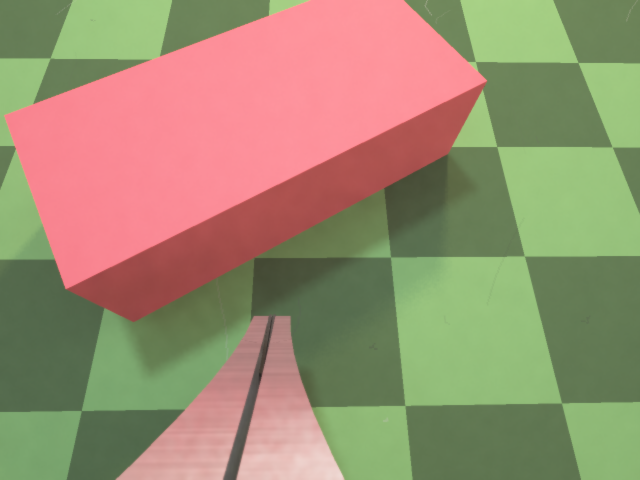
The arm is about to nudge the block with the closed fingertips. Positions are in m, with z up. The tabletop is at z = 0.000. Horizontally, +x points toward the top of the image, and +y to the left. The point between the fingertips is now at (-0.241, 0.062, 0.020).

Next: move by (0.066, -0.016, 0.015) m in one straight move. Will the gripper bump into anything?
Yes
